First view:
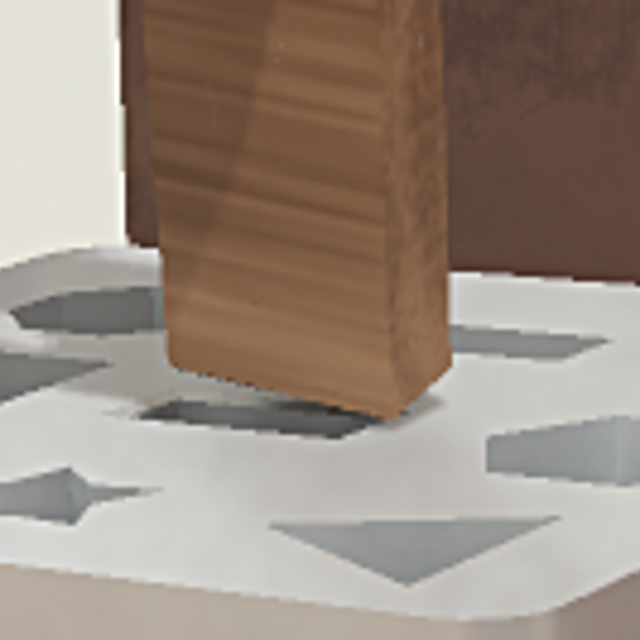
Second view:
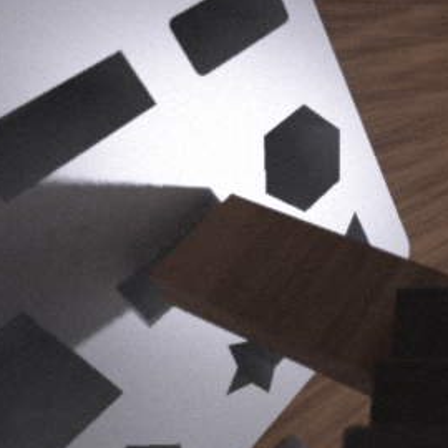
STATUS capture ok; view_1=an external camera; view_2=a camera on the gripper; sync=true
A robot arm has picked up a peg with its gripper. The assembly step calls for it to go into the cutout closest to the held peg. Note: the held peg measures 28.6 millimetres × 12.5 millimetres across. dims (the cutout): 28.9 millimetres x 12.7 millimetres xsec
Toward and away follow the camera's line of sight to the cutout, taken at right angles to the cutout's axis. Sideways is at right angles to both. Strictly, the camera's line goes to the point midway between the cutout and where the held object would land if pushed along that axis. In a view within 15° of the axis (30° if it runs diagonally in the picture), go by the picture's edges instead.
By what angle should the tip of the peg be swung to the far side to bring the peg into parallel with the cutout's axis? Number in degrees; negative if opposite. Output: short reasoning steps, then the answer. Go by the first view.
If it were straight, the peg would be seen about 78° from end-on
It's seen about 61° from end-on
Its rear end leans 78 - 61 = 17° to the near side, so its tip points to the far side
Answer: -17

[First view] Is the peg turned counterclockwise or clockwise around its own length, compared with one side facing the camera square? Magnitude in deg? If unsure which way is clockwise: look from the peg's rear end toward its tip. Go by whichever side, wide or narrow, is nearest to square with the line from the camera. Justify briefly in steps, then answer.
Across its tip, its midline runs from (203, 345) to (417, 397)
Square to the camera, that would run from (183, 379) to (435, 362)
So it's rolled about 33° clockwise
Answer: 33° clockwise

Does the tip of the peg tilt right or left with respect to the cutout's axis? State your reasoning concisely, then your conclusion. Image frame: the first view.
Tip at (309, 371)
30 mm back along its center line: (296, 121)
If it were straight, that would be at (302, 95)
The difference has a component of 7.5 px left
At about 9.47 px/mm, that's 7.5 / 9.47 = 0.8 mm
Its rear end leans asin(0.8 / 30) = 2° that way, so its tip points right
Answer: right

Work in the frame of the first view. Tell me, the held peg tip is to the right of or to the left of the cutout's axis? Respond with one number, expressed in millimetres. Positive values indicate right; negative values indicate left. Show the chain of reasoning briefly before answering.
Tip at (309, 371), cutout at (253, 413)
Gap along the axis ≈ 4.3 mm
Pushed straight in, it lands at (309, 410)
Its miss has a component of 56.3 px right
Scale that way ≈ 9.16 px/mm
Offset = 56.3 / 9.16 = 6.1 mm
Answer: 6.1

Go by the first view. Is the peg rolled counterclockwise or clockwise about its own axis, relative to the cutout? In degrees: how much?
0°

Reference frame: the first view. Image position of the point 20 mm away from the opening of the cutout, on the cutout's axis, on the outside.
(248, 232)

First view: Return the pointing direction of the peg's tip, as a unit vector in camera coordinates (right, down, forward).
[0.11, 0.78, 0.61]

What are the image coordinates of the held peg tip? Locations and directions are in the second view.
(199, 246)

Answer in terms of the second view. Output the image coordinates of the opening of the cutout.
(182, 265)

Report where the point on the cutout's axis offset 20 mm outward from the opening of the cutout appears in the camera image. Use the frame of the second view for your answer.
(229, 288)

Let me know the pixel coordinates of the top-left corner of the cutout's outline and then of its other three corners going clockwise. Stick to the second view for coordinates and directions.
(117, 289), (213, 210), (237, 245), (150, 323)

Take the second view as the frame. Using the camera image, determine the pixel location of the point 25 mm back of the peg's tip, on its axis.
(282, 281)

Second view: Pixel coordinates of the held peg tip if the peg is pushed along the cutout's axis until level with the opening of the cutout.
(190, 242)

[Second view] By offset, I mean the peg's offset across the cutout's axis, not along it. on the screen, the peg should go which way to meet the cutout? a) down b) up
a

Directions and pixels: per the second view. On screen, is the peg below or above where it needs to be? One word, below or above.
above
